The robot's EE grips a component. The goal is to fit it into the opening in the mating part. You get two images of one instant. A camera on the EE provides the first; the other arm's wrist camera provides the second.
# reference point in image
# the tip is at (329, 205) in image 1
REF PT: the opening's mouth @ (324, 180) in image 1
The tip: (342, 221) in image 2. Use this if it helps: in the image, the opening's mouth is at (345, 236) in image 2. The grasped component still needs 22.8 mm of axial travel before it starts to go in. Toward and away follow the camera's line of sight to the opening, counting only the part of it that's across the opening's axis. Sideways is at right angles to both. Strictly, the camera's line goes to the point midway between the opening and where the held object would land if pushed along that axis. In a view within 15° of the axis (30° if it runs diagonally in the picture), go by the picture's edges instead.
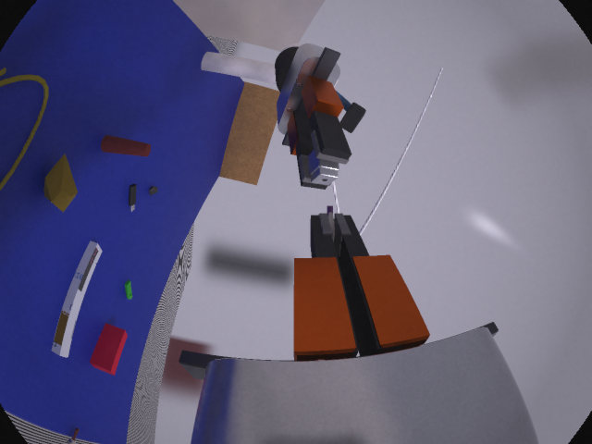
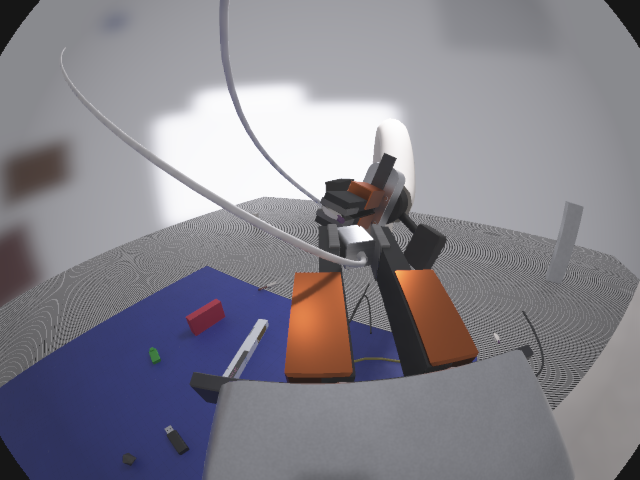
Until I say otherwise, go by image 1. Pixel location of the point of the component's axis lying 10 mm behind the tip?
(330, 219)

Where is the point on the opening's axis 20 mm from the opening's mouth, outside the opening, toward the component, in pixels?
(325, 204)

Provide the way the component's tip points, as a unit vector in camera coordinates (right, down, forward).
[0.00, -1.00, 0.00]

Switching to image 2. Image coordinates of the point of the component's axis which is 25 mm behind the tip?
(327, 208)

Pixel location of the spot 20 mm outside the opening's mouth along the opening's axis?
(336, 224)

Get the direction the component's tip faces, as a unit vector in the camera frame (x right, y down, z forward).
[0.46, 0.52, -0.72]

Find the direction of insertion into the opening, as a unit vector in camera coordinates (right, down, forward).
[0.29, 0.50, -0.81]

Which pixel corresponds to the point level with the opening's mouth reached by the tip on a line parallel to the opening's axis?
(354, 235)

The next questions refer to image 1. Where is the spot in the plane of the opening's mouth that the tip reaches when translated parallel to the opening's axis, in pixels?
(328, 176)

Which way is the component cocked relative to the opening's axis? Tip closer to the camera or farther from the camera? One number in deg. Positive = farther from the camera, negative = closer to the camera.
-10.8

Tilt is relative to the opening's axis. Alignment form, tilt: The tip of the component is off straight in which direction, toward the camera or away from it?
The tip is off straight by 10.8° toward the camera.

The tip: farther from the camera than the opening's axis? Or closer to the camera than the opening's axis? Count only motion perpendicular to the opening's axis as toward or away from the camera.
Closer

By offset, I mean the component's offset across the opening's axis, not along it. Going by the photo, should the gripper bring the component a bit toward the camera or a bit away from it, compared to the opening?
A bit away from the camera, 5.6 mm.

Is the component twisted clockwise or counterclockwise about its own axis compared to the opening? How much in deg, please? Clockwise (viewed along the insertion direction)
Can't tell exactly from this view: probably between 5.0 deg clockwise and 37.0 deg counterclockwise. I'd look again from closer, or from another side.
